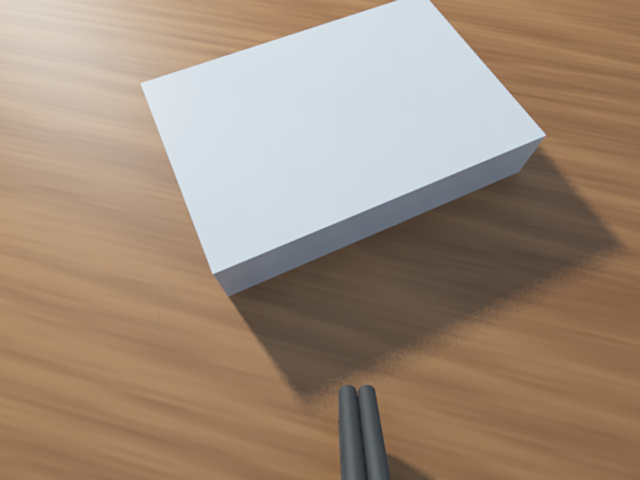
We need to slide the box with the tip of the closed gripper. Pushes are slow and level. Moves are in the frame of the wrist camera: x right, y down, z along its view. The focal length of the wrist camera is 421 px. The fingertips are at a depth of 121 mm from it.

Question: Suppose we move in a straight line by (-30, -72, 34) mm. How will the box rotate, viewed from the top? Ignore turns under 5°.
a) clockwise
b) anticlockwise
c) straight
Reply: a

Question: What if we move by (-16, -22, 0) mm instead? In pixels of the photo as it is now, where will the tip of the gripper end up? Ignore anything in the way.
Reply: (301, 328)

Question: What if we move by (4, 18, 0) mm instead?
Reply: (371, 470)
